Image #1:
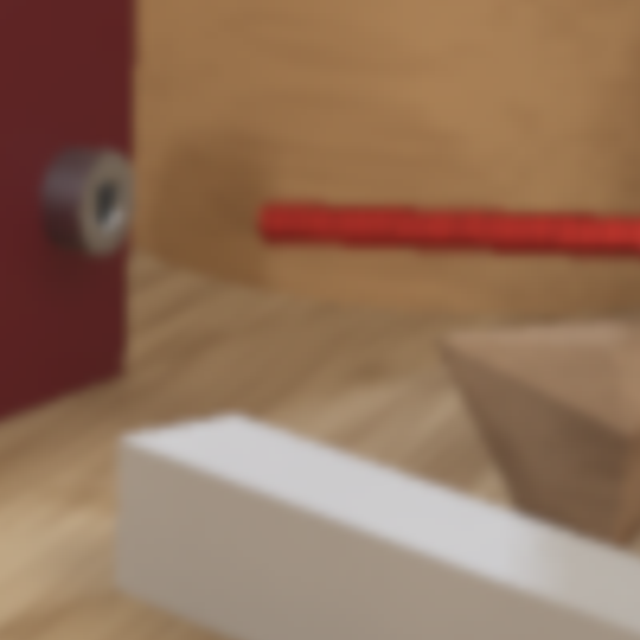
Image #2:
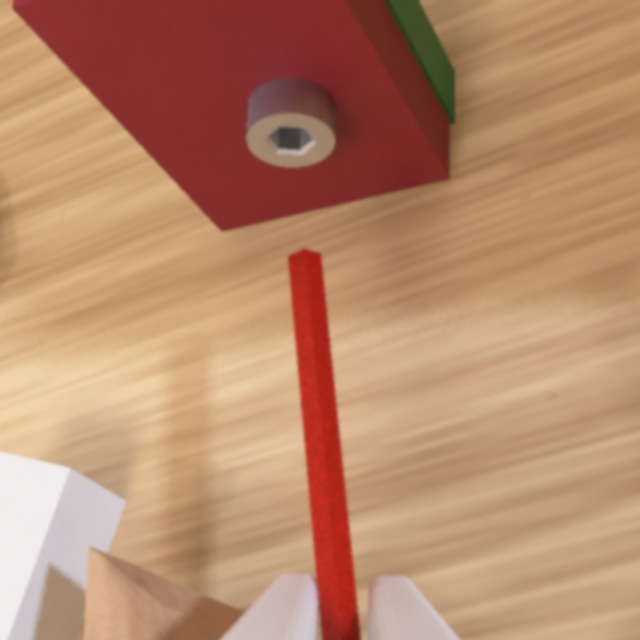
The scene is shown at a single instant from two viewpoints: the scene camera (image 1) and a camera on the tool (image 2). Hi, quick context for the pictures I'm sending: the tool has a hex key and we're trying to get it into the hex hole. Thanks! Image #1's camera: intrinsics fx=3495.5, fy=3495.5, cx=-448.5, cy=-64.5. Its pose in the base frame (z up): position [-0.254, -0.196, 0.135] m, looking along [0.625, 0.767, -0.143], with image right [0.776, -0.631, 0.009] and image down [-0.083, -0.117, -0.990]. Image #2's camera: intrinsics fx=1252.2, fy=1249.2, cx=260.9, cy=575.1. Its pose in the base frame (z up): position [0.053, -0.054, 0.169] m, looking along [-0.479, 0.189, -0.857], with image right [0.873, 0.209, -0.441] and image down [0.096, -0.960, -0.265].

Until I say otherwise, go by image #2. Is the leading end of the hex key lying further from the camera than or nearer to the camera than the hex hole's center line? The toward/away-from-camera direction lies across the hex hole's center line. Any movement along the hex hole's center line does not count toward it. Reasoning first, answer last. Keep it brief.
Image #2: tip at (304, 258), hex hole at (290, 141)
Image #1: tip at (263, 222), hex hole at (108, 203)
Let g be the gap along the axis, d the offset away from image #2's camera, and s the offset to the right in image #2
s ≈ 2.0 mm
In image #2 it looks 11.5 mm out along the axis: 0.82 g + 0.58 d = 11.5
In image #1 it looks -0.6 mm across the axis (down is positive): 0.98 d + 0.2 s = -0.6
Solving: g = 14.7 mm, d = -1.0 mm
Answer: nearer

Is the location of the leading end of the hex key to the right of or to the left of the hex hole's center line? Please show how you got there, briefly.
Tip at (304, 258), hex hole at (290, 141)
Gap along the axis ≈ 14.9 mm
Pushed straight in, it lands at (309, 135)
Its miss has a component of 18.2 px to the right
Scale that way ≈ 9.3 px/mm
Offset = 18.2 / 9.3 = 2.0 mm
Answer: right

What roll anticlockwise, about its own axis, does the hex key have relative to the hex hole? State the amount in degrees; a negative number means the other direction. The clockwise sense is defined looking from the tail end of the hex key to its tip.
-23

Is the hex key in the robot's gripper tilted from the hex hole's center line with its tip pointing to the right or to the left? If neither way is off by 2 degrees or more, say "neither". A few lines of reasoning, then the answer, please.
Tip at (304, 258)
30 mm back along its center line: (329, 514)
If it were straight, that would be at (294, 533)
The difference has a component of 33.1 px to the right
At about 10.46 px/mm, that's 33.1 / 10.46 = 3.2 mm
Its tail end leans asin(3.2 / 30) = 6° that way, so its tip points to the left
Answer: left

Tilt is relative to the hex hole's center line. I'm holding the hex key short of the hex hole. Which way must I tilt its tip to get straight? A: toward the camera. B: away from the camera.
A

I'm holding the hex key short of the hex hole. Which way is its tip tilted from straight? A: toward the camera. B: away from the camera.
B
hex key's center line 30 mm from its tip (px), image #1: (598, 235)
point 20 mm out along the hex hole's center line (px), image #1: (302, 236)
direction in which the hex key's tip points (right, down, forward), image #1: [-0.86, 0.01, 0.52]
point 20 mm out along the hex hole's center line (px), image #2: (283, 307)
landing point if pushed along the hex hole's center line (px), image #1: (121, 198)

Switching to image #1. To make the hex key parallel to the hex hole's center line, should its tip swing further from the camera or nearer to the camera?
further
